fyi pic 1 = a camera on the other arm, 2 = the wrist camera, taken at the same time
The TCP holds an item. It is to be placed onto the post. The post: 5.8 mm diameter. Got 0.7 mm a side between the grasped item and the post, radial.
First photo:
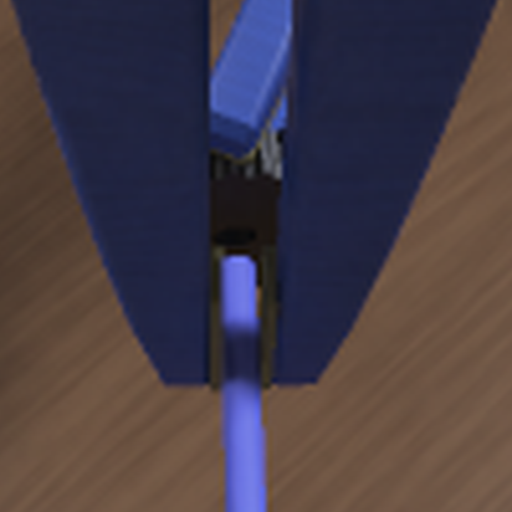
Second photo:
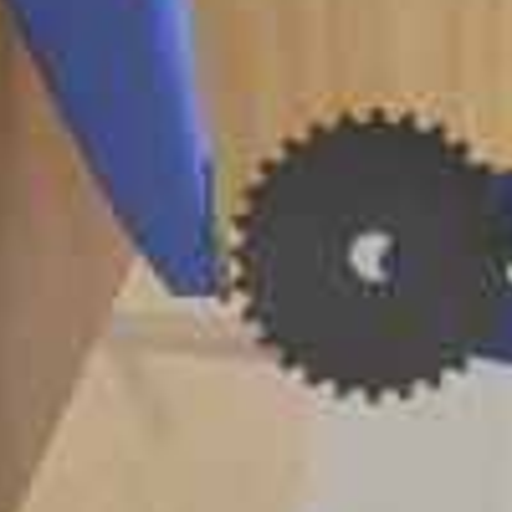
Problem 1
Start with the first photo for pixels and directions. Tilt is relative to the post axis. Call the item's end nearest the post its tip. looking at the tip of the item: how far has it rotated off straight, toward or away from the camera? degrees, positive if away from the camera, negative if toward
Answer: +8.2°
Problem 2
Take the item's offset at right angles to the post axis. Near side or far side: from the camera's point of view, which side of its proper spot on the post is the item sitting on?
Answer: Far side
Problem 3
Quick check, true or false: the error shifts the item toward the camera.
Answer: False
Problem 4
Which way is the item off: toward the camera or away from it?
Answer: Away from the camera, 2.8 mm.
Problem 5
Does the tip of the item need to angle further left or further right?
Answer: Further left
